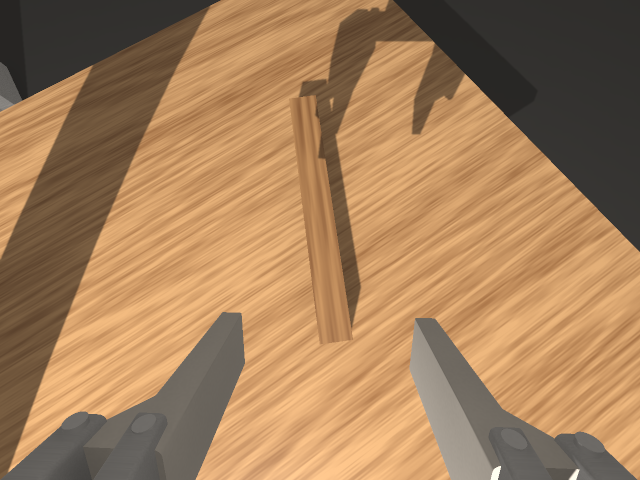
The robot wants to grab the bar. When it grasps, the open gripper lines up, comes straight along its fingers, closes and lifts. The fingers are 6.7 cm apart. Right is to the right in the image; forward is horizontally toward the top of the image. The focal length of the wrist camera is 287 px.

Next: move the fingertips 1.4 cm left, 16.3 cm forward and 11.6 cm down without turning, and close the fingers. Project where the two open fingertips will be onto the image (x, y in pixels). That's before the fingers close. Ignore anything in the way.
[274, 144] and [346, 145]

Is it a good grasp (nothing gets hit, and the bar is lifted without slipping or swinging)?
Yes
